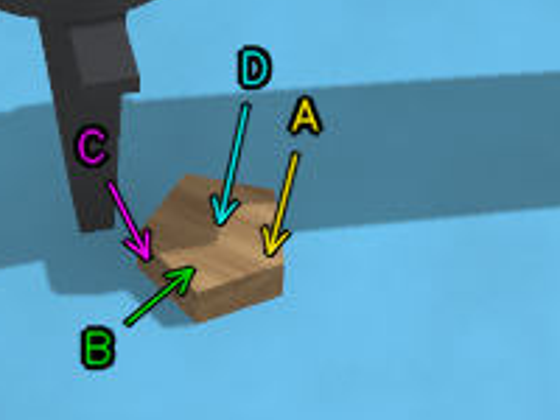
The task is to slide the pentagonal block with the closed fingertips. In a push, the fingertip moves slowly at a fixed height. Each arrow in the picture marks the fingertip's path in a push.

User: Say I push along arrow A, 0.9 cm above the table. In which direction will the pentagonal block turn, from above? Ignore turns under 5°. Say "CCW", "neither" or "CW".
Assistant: CW
